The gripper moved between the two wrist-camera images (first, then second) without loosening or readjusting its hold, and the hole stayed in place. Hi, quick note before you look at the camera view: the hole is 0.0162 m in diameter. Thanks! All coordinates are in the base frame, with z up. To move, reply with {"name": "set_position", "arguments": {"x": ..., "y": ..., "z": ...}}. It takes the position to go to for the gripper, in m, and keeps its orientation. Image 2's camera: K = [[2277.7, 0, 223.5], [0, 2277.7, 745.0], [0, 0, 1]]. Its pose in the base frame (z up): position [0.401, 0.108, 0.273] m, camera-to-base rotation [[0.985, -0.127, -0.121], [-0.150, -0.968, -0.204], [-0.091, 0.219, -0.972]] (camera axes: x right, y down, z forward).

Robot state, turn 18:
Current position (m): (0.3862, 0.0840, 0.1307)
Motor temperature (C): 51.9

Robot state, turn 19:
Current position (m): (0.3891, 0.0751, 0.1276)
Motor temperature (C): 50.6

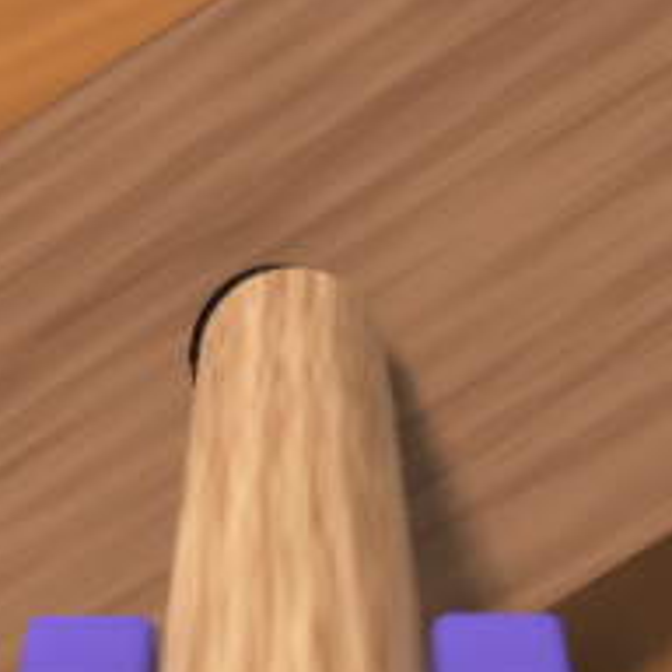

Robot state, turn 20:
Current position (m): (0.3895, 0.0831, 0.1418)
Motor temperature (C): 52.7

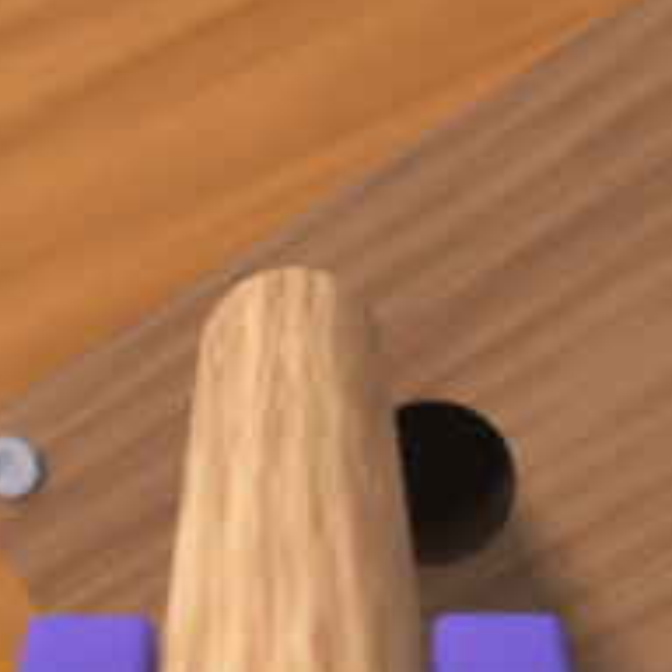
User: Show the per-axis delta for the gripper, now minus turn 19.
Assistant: (0.0004, 0.0080, 0.0142)
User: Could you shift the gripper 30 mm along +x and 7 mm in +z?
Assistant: {"name": "set_position", "arguments": {"x": 0.4195, "y": 0.0831, "z": 0.1488}}
